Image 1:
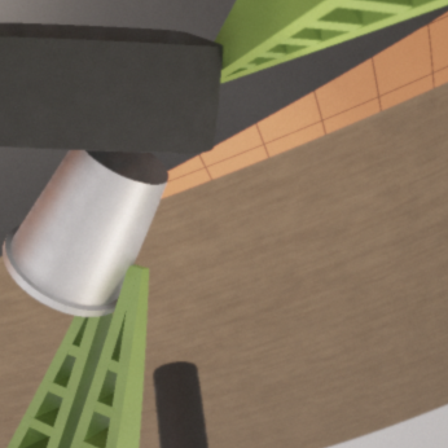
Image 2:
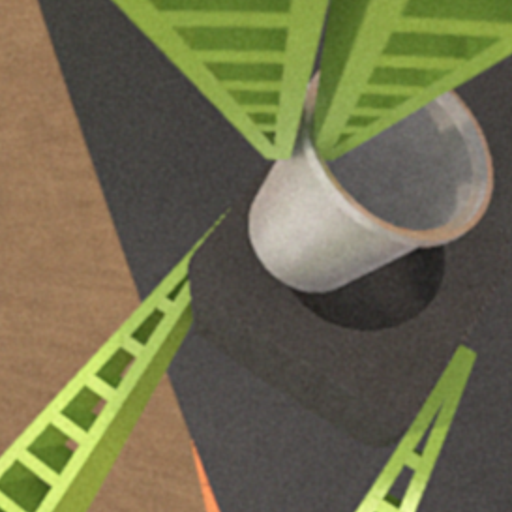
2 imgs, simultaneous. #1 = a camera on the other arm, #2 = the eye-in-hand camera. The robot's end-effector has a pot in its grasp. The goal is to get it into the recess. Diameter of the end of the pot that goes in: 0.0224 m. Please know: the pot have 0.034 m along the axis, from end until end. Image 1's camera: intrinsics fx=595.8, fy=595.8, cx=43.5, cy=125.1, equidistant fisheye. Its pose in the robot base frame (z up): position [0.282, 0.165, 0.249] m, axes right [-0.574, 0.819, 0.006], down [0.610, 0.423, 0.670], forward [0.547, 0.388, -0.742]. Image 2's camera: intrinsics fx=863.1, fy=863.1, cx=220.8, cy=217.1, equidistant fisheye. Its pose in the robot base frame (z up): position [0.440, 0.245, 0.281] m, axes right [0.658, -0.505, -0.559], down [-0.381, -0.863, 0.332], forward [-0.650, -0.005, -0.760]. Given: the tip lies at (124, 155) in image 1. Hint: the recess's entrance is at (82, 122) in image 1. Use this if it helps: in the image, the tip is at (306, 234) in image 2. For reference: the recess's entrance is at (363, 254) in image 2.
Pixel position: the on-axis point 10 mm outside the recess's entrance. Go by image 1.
(80, 164)

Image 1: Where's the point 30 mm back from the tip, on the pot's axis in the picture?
(71, 257)

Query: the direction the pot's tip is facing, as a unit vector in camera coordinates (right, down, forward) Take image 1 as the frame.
[0.37, -0.85, -0.37]

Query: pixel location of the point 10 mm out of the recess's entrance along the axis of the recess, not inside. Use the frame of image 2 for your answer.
(370, 226)

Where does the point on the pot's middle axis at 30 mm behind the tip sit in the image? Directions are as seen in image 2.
(390, 153)

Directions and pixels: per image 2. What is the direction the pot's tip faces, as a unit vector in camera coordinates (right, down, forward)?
[-0.35, 0.43, 0.83]

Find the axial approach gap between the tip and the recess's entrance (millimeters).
6 mm

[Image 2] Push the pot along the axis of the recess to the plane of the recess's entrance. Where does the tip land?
(304, 250)

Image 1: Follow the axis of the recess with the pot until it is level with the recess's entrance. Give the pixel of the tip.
(126, 129)

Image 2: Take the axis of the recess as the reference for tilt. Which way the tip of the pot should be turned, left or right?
It should be turned to the right.

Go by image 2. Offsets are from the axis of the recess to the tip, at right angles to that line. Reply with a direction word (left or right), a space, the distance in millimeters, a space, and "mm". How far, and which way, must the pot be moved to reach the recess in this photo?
right 11 mm

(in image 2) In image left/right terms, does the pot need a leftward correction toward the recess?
No
